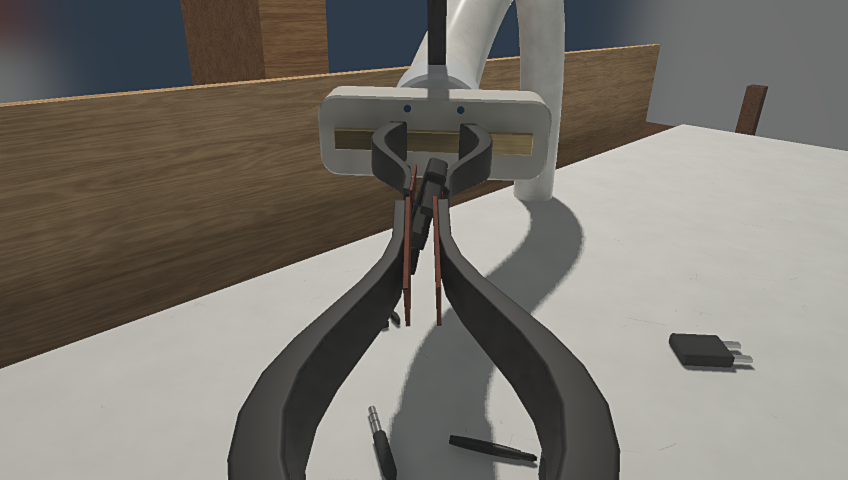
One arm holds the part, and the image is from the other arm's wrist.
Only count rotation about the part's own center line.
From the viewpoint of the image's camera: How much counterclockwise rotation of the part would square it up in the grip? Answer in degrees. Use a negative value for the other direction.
17
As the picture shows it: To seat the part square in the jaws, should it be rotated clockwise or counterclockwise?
Counterclockwise
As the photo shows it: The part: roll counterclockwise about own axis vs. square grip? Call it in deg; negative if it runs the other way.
-17
